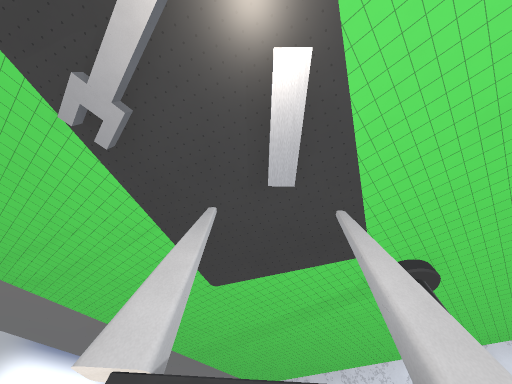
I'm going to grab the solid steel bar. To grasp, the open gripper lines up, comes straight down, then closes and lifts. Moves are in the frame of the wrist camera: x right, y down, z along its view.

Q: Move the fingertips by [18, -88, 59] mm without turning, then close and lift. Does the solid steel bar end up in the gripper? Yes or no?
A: Yes

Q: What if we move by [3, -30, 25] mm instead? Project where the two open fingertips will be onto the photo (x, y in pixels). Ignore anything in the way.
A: [226, 172] and [327, 174]

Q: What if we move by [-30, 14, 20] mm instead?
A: [185, 224] and [289, 227]

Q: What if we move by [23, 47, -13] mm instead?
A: [247, 282] and [381, 288]

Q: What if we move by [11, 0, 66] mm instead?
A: [239, 203] and [320, 206]

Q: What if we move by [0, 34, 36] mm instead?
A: [224, 242] and [318, 245]

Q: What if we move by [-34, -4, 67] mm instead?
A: [198, 200] and [278, 202]

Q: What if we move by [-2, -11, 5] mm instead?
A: [216, 194] and [331, 197]

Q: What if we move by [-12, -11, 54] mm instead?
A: [216, 194] and [301, 196]
